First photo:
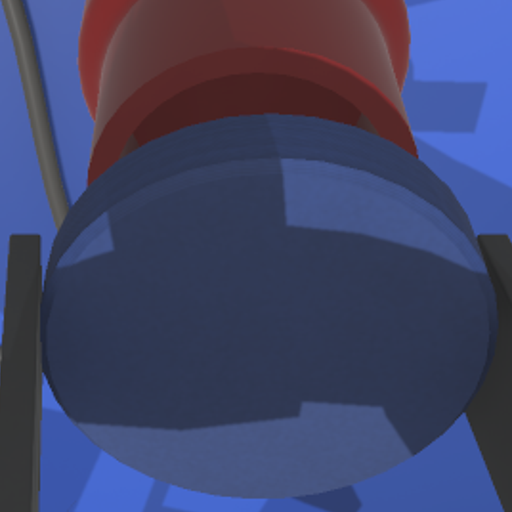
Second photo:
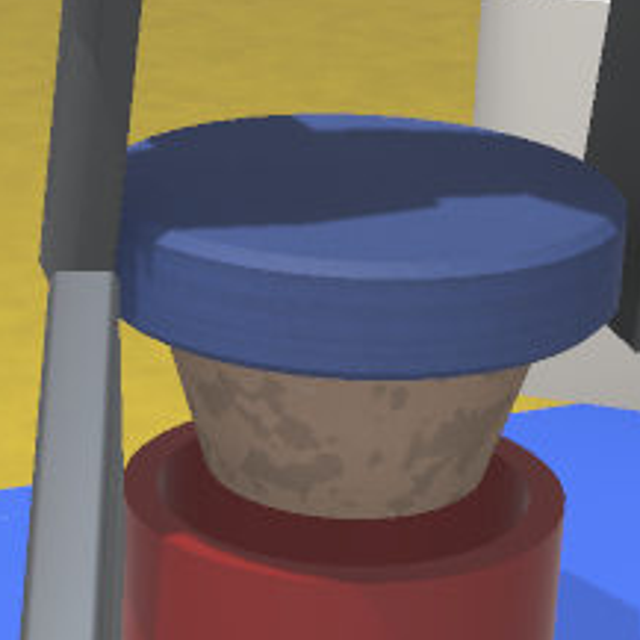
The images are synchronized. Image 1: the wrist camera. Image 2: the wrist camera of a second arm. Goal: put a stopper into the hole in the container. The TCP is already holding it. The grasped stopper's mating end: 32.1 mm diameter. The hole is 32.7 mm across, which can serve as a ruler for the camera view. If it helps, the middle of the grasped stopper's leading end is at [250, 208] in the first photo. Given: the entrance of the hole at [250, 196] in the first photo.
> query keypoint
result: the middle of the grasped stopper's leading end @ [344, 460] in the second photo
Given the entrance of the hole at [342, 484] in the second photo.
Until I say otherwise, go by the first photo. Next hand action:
It's lined up and straight, so push it straight in.
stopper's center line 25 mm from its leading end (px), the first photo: [261, 352]
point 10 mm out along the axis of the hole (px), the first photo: [253, 247]
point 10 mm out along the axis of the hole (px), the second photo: [347, 379]
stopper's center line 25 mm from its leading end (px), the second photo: [357, 187]
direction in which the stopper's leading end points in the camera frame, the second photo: [-0.02, 0.93, 0.36]
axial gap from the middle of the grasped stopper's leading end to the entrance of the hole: 2.3 mm
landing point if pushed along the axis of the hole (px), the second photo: [343, 485]
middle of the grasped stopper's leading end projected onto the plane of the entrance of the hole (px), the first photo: [250, 197]
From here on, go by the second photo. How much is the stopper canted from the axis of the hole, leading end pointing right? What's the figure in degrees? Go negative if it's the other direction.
-0.1
